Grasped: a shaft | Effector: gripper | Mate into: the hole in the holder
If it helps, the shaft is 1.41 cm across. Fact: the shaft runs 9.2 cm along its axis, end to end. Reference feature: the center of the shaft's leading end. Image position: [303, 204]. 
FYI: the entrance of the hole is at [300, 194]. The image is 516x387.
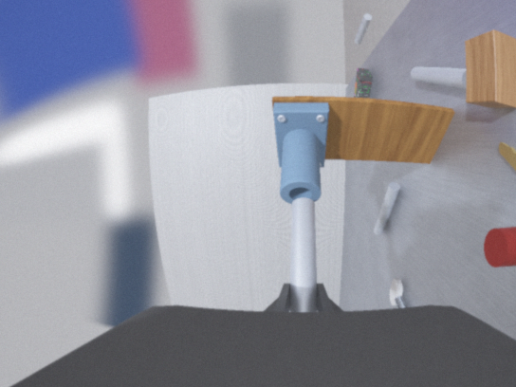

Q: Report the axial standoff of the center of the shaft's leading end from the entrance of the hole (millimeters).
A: 6.7
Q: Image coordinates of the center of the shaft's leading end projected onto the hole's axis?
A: [300, 203]
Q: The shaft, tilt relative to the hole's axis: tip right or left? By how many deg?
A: 0.1° left
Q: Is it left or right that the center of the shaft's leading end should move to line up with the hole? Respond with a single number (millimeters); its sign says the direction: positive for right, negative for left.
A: -1.8
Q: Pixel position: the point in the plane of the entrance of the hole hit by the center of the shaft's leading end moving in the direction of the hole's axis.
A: [303, 195]
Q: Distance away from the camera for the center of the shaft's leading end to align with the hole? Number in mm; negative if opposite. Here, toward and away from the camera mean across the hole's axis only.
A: -1.2
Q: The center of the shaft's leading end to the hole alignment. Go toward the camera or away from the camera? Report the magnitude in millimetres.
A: 1.2 mm toward
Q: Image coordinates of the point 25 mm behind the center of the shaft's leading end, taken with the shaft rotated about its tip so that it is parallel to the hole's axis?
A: [303, 241]
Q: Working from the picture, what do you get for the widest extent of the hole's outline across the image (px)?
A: 23
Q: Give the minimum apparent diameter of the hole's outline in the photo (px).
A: 14
